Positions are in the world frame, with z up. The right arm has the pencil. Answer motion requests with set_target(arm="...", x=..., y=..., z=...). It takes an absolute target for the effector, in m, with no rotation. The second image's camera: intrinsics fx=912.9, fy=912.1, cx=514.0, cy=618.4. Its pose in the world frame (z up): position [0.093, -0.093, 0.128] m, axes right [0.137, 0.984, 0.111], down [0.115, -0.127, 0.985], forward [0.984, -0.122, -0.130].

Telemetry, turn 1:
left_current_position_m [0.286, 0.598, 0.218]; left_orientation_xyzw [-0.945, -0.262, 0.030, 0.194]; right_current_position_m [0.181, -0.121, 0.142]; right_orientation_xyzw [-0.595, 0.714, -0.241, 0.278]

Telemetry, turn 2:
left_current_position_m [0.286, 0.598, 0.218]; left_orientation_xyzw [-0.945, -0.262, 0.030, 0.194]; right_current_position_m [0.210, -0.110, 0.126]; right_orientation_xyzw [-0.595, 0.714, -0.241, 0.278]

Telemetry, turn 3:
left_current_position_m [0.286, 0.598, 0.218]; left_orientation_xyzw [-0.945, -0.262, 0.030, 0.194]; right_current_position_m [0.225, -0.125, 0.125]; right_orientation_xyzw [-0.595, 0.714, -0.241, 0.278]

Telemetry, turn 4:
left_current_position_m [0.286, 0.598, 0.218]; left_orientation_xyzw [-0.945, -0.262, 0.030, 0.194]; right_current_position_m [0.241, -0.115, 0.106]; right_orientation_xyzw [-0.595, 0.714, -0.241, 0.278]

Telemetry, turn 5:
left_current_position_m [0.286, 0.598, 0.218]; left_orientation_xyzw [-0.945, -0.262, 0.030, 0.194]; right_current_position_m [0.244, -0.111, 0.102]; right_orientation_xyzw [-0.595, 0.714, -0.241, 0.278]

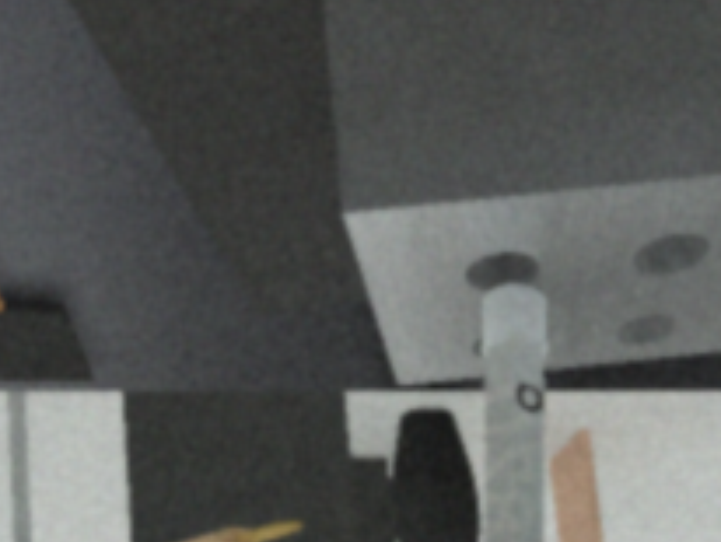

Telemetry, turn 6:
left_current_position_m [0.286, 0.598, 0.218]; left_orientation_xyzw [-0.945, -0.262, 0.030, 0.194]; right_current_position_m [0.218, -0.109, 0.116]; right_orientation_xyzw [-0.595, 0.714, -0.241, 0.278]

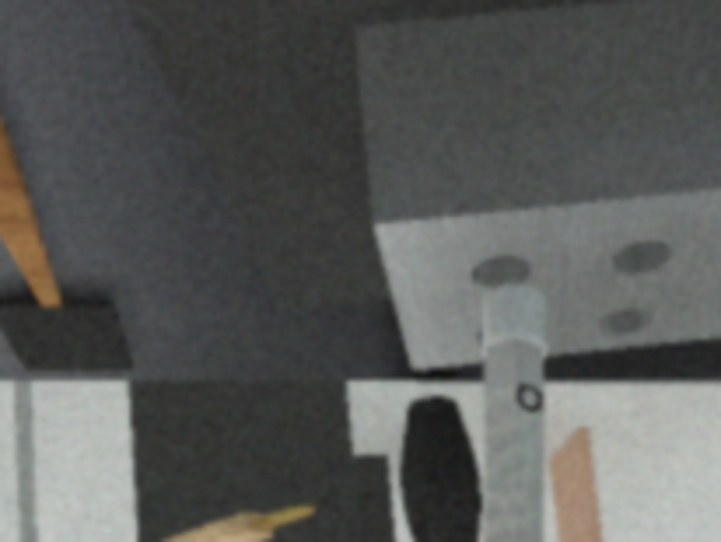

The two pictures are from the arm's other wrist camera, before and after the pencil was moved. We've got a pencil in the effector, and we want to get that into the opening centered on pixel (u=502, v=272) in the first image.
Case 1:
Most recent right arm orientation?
[-0.595, 0.714, -0.241, 0.278]
